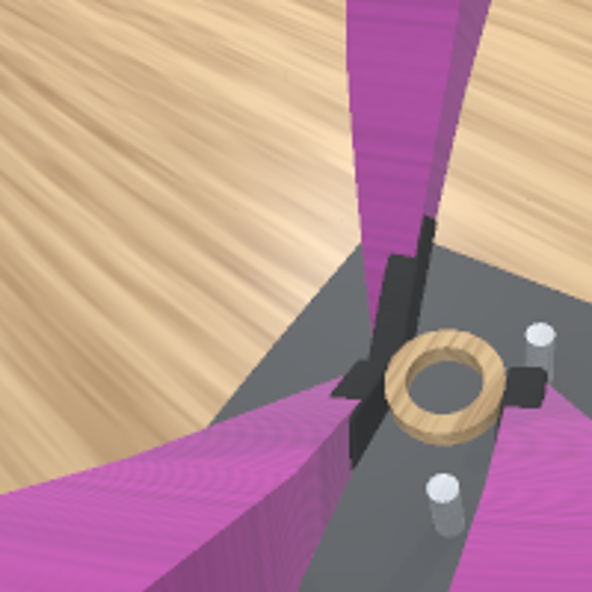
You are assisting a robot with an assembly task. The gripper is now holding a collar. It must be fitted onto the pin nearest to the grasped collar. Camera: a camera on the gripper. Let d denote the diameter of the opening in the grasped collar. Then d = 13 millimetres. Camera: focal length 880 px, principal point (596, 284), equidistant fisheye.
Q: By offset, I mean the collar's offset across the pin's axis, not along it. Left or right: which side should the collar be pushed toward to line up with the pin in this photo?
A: left

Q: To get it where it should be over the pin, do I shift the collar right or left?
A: left
